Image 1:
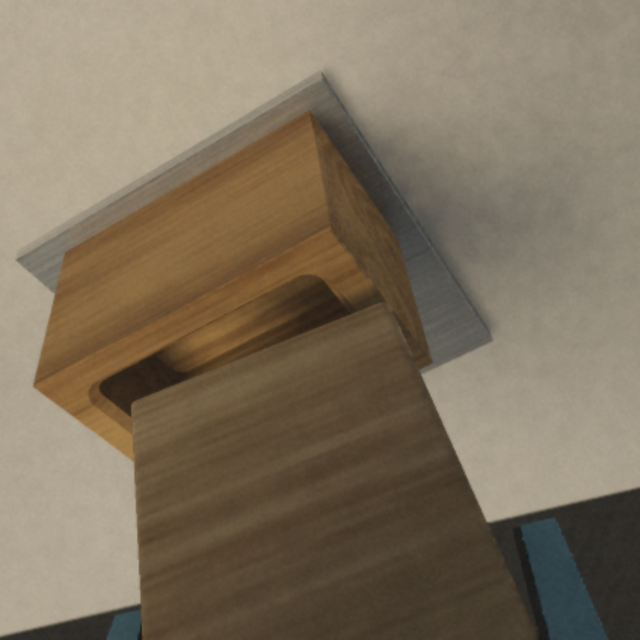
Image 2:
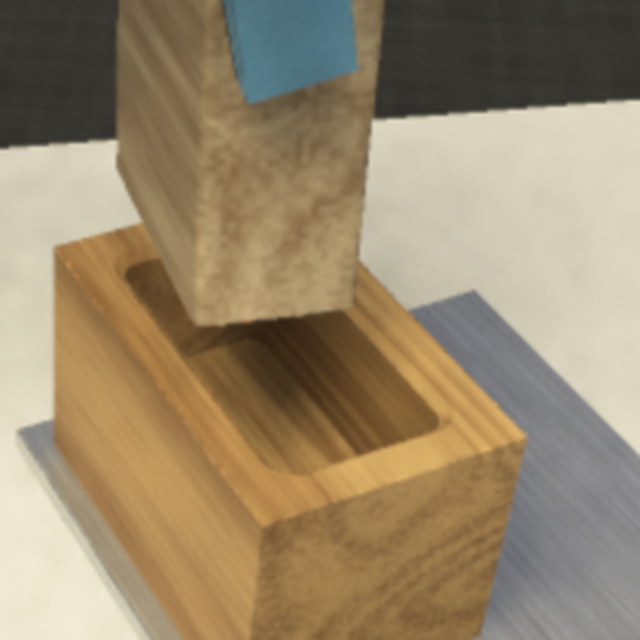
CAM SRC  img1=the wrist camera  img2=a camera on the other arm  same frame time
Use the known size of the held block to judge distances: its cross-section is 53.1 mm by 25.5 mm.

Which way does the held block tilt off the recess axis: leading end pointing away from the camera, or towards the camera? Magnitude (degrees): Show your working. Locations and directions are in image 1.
Leading end at (279, 390)
30 mm back along its center line: (311, 517)
If it were straight, that would be at (290, 522)
The difference has a component of 2.5 px towards the camera
At about 3.32 px/mm, that's 2.5 / 3.32 = 0.8 mm
Its rear end leans asin(0.8 / 30) = 2° that way, so its leading end points away from the camera
Final answer: Away, 2 degrees
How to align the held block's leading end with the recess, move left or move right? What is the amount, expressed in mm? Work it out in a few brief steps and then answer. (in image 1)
Leading end at (279, 390), recess at (238, 375)
Gap along the axis ≈ 13.2 mm
Pushed straight in, it lands at (276, 343)
Its miss has a component of 39.0 px right
Scale that way ≈ 4.66 px/mm
Offset = 39.0 / 4.66 = 8.4 mm
Final answer: Left, 8.4 mm
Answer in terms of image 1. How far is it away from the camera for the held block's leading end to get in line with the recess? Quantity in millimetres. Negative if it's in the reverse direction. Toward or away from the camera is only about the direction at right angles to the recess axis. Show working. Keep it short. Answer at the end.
Image 1: leading end at (279, 390), recess at (238, 375)
Image 2: leading end at (227, 234), recess at (275, 334)
Let g be the gap along the axis, d the offset away from image 1's camera, and s the offset to the right in image 1
s ≈ 8.4 mm
In image 1 it looks 3.3 mm out along the axis: 0.73 g + 0.68 d - 0.02 s = 3.3
In image 2 it looks -9.4 mm across the axis (right is positive): 1.0 d - 0.03 s = -9.4
Solving: g = 13.3 mm, d = -9.1 mm
Final answer: 9.1
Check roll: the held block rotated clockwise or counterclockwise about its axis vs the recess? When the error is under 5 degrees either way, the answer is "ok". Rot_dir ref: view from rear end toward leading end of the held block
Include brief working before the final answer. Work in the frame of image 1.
Across its leading end, its midline runs from (159, 438) to (400, 342)
Matched to the recess, that would run from (174, 453) to (390, 324)
So it's rolled about 13° clockwise
Final answer: Clockwise
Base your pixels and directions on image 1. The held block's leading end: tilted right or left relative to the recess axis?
Left
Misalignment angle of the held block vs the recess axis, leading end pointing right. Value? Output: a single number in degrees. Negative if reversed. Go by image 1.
-7
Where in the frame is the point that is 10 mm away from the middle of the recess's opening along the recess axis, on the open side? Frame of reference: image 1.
(239, 411)
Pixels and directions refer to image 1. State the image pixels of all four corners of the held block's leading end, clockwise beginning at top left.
(131, 402), (385, 300), (414, 379), (184, 471)
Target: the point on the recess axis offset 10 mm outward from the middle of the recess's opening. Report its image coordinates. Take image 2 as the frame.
(280, 286)
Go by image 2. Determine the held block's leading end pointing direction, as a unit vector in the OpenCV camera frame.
[0.01, 0.82, 0.58]
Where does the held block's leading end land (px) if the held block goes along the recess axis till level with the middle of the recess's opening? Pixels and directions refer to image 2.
(222, 298)
